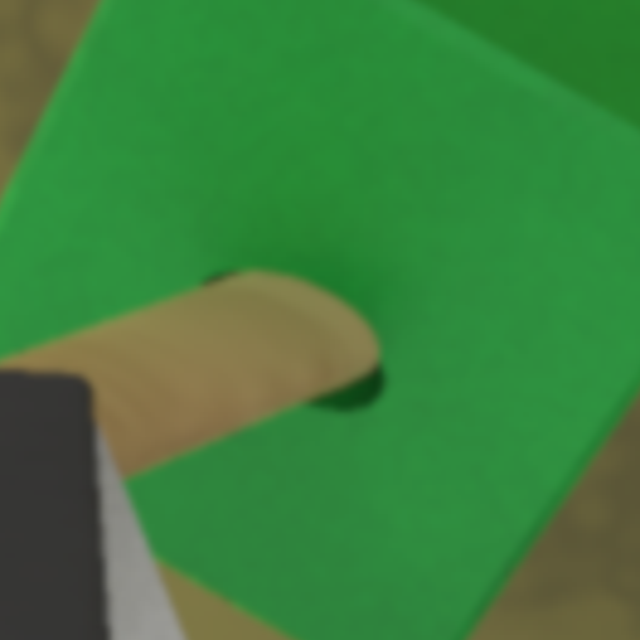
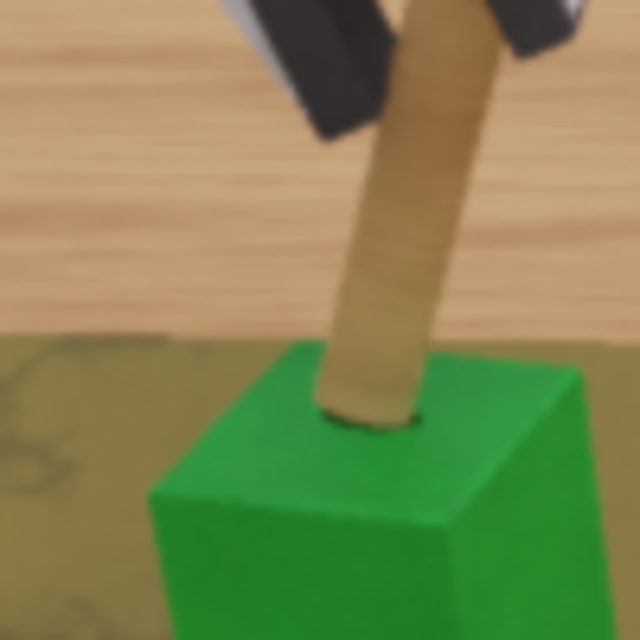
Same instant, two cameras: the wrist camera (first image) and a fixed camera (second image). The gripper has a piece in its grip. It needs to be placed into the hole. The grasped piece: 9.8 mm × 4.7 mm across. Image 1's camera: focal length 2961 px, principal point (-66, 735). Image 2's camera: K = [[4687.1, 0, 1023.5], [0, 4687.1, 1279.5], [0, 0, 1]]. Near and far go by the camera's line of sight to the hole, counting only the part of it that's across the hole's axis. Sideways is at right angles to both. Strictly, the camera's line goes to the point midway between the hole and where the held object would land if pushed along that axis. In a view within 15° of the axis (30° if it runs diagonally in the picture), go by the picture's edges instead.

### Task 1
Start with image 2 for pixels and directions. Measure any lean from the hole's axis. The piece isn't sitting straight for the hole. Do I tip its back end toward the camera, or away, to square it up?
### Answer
Away
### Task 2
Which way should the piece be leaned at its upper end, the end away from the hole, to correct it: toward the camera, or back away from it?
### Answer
Back away from it
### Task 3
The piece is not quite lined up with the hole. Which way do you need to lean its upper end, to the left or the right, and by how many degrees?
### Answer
To the left, 19.1°
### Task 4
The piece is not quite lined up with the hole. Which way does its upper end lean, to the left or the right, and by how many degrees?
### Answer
To the right, 19.1°
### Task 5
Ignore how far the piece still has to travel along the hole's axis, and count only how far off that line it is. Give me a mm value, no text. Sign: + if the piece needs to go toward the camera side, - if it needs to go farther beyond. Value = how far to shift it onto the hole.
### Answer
-2
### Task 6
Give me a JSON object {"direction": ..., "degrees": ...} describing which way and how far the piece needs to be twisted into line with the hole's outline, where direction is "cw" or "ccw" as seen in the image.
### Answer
{"direction": "cw", "degrees": 19.5}
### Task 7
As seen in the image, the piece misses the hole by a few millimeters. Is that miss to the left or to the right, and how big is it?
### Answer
To the left, 1 mm
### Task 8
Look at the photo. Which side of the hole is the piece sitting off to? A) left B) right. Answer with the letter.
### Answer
A
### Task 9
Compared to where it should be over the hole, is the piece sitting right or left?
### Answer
left
